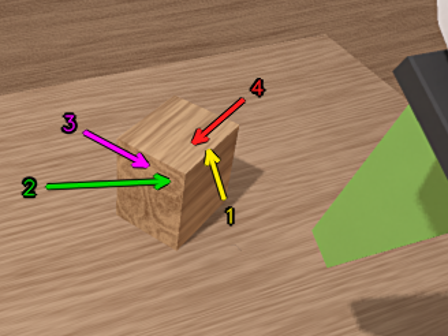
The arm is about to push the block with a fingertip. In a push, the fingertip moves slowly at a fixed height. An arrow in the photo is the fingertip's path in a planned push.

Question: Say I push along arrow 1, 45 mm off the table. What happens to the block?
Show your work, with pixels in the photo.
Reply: The push goes from [223, 198] to [209, 151].
In the photo, it goes mostly up.
The center of mass is at [175, 171]. Projected to the push's height, it's at [177, 155].
The push's line passes right of the center of mass.
Pushing up, right of the center of mass, turns it counterclockwise.
Answer: It slides, and turns counterclockwise by about 25° (seen from above).
